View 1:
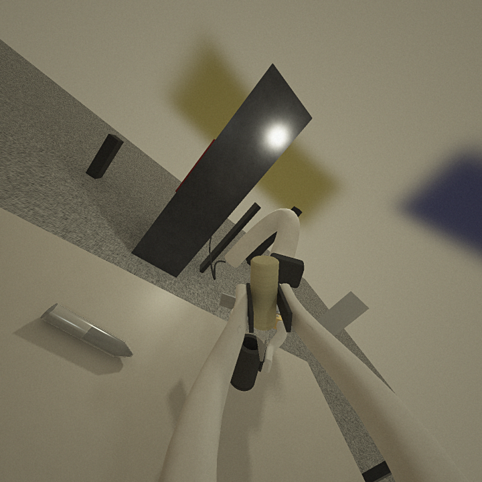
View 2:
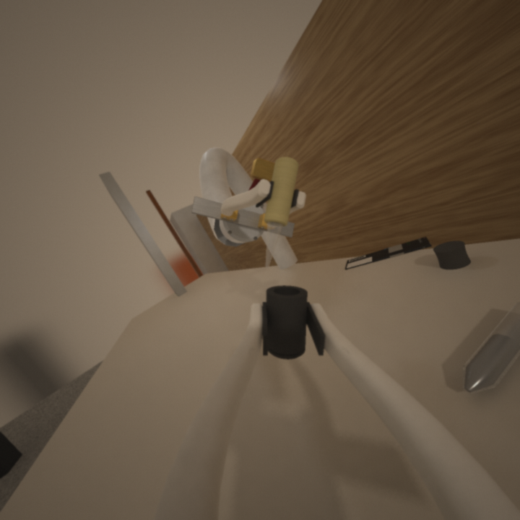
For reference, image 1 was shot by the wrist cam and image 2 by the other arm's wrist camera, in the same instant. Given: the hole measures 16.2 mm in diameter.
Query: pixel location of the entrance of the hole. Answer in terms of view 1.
(250, 343)

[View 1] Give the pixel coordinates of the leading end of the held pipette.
(261, 360)

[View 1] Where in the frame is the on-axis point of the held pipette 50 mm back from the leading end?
(263, 300)

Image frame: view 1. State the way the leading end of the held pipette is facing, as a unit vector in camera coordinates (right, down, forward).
[0.00, 0.96, 0.27]

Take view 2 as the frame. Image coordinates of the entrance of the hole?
(286, 291)

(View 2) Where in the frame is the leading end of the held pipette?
(266, 267)

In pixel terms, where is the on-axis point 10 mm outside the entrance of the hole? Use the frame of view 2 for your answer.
(286, 275)

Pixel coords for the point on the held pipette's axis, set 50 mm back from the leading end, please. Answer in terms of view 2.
(279, 201)

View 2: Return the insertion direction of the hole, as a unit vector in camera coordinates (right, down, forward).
[0.00, 0.99, 0.15]

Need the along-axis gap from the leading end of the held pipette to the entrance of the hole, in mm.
9.5 mm

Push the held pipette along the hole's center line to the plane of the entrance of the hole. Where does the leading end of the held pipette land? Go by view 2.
(266, 280)

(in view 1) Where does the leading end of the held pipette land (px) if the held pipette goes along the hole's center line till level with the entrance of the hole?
(258, 371)

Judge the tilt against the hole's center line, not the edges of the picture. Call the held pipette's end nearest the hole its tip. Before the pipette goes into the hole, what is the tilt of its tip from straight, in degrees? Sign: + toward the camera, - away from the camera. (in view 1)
-9°

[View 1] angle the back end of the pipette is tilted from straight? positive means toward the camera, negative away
+9°

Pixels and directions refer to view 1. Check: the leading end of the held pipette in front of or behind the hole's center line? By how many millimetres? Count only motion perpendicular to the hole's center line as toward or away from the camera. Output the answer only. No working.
In front, 25.9 mm

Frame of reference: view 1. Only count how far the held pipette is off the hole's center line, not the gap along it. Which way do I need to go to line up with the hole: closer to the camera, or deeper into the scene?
Deeper into the scene.

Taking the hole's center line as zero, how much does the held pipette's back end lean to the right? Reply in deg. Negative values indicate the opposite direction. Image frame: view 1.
-11

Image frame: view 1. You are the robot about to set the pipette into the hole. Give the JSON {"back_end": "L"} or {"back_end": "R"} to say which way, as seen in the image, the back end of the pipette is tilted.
{"back_end": "L"}

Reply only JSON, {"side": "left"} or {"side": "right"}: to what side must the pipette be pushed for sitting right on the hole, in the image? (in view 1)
{"side": "left"}
